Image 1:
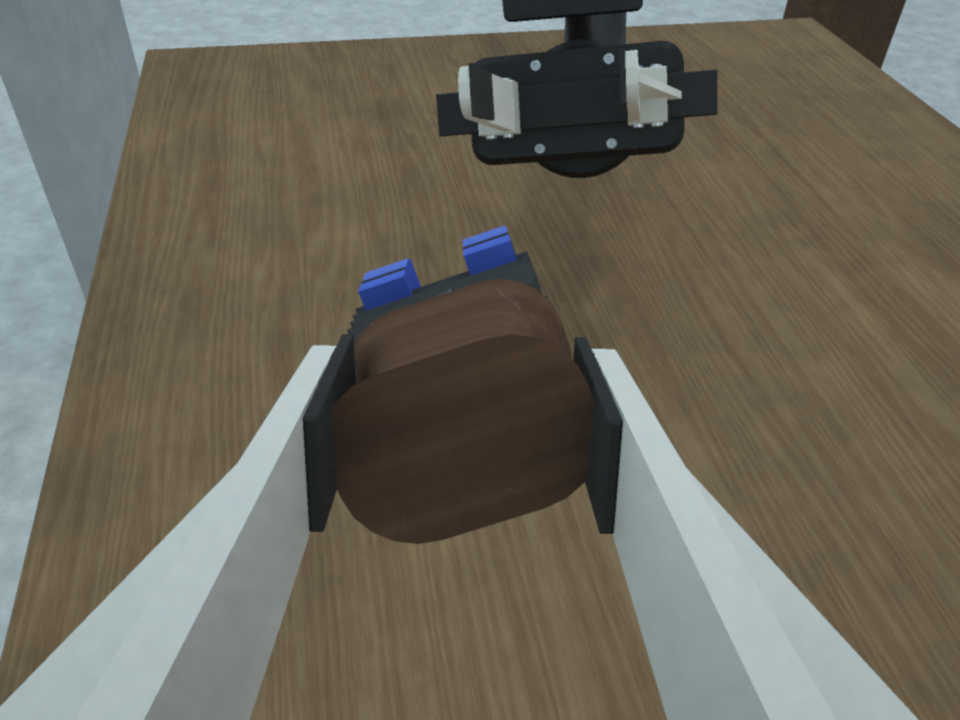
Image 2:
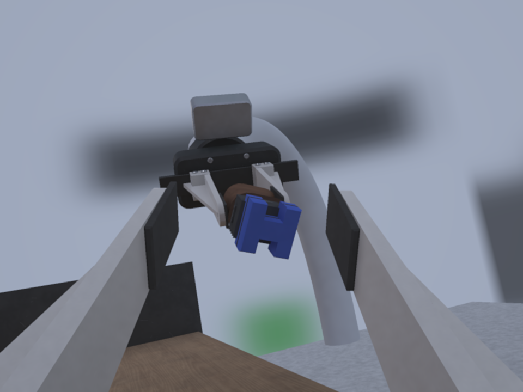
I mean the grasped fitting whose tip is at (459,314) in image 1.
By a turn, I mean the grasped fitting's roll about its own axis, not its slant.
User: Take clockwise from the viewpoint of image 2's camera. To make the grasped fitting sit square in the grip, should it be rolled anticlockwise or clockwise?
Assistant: anticlockwise
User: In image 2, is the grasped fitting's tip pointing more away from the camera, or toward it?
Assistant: toward
